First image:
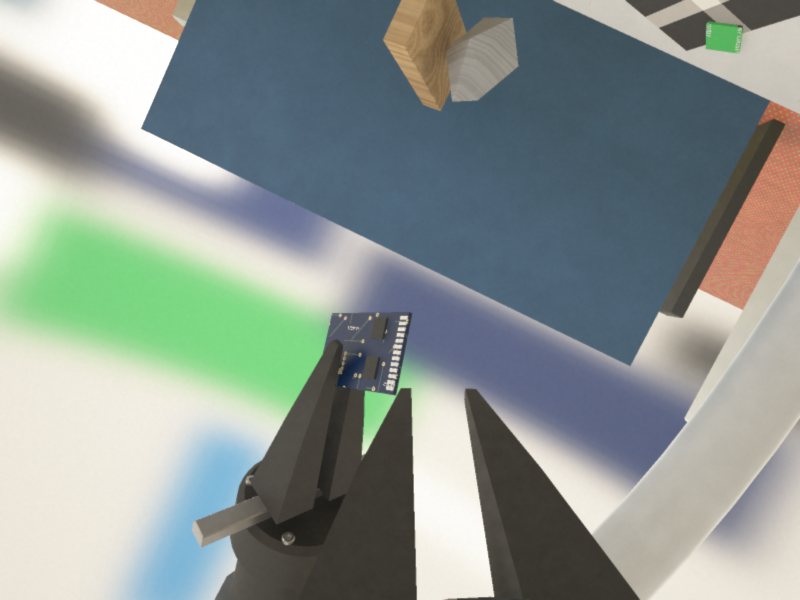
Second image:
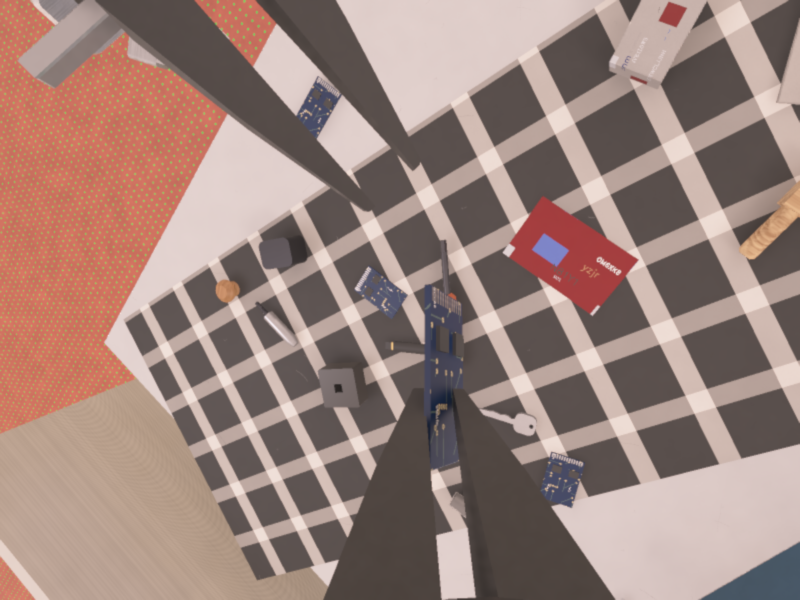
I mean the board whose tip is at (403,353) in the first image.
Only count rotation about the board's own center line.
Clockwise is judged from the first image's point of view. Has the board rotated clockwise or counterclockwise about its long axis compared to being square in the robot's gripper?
clockwise
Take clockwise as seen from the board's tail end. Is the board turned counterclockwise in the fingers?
yes
